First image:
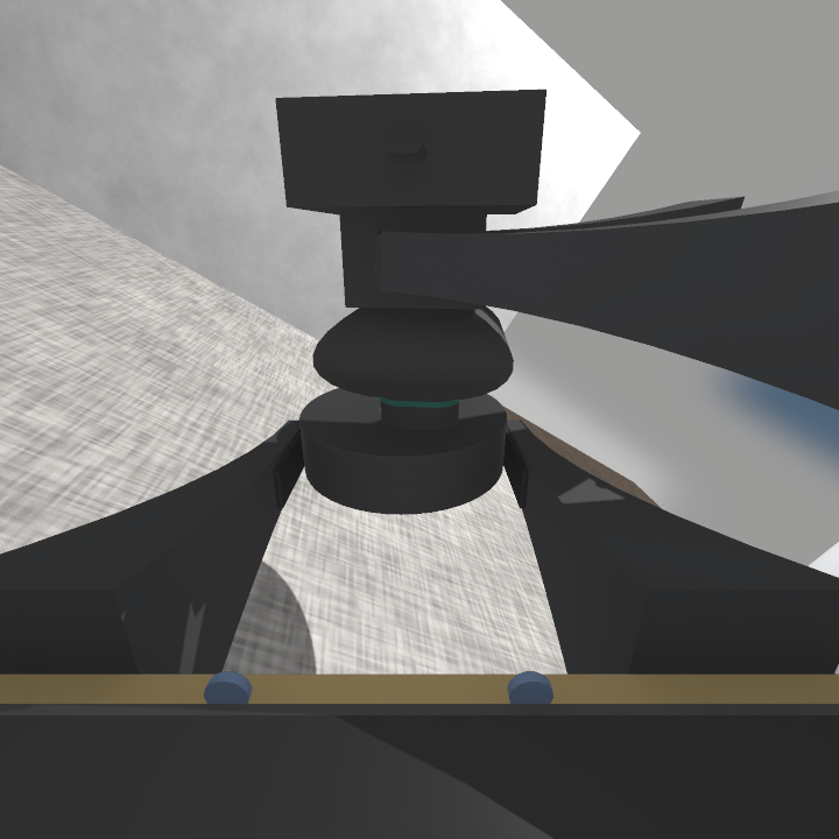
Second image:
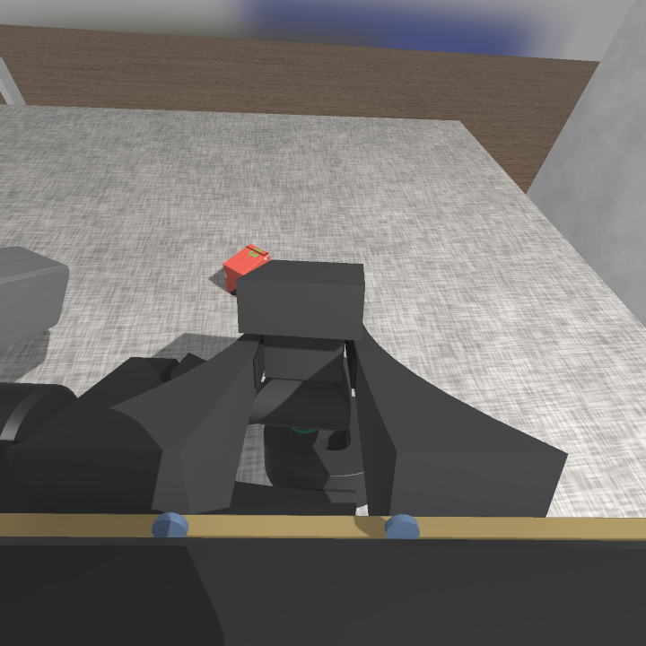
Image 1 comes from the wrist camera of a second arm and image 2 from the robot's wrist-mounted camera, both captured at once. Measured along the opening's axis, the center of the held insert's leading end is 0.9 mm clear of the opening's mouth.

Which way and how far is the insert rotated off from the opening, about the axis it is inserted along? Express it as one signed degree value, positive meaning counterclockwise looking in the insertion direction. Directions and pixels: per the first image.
-6°
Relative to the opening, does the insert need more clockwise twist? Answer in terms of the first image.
No.
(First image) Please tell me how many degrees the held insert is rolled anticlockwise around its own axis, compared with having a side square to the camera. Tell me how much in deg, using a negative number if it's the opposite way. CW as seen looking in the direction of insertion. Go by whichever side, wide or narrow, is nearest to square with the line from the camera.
-6
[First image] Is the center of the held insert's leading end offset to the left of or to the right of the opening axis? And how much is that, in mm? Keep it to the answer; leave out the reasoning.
right, 0.2 mm
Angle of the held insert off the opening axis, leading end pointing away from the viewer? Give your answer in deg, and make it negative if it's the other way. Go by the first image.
-1
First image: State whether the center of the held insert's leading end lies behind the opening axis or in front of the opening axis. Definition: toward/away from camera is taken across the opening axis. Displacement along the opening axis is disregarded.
in front
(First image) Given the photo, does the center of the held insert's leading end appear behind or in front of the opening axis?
in front
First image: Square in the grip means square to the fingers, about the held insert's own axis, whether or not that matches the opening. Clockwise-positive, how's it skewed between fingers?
+6°
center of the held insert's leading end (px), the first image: (419,421)
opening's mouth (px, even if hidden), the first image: (419,408)
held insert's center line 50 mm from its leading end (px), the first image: (419,218)
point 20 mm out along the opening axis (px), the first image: (419,341)
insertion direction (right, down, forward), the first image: [0.00, 0.92, 0.39]
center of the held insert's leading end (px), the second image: (306,431)
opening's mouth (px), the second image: (333,433)
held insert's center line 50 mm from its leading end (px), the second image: (308,319)
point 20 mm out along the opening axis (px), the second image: (334,391)
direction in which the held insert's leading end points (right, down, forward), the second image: [-0.03, 0.95, 0.31]
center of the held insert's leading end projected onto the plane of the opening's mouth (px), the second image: (306,433)
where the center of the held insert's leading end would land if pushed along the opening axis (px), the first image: (419,424)
